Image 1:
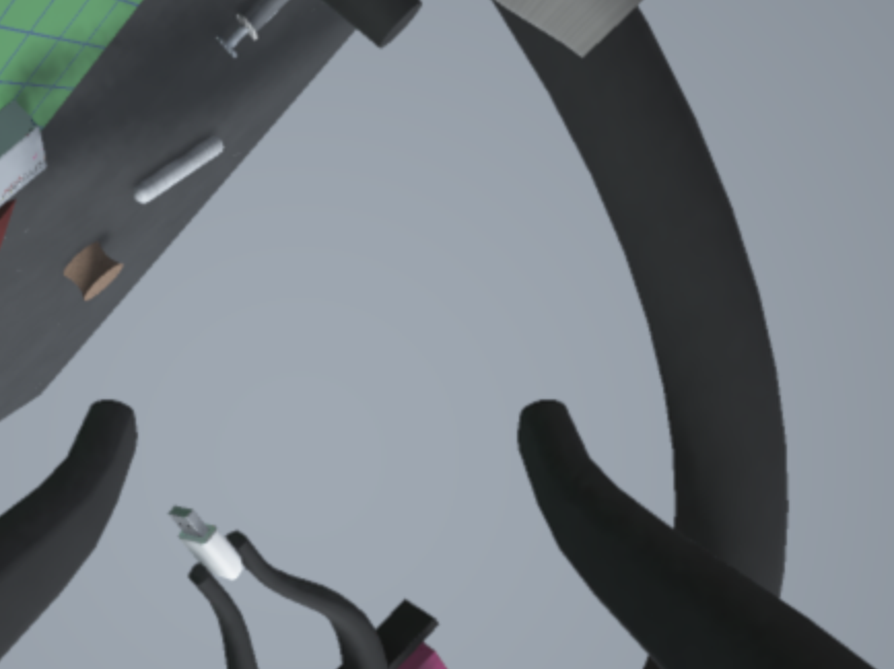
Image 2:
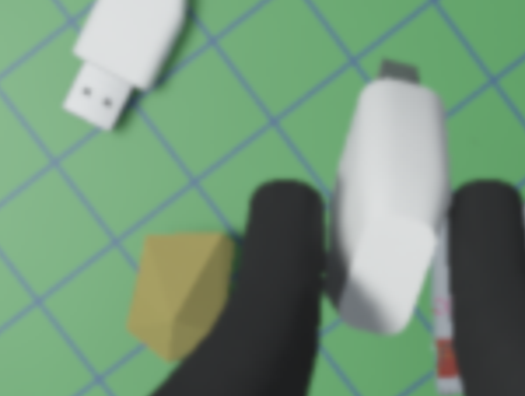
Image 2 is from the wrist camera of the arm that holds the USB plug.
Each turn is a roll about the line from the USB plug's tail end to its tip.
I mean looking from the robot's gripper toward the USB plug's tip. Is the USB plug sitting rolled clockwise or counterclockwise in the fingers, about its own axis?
Clockwise
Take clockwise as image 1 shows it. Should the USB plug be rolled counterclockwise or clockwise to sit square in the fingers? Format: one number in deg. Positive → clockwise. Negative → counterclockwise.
16
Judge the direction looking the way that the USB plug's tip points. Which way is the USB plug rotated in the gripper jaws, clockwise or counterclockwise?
Clockwise
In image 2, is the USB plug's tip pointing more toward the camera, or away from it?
Away
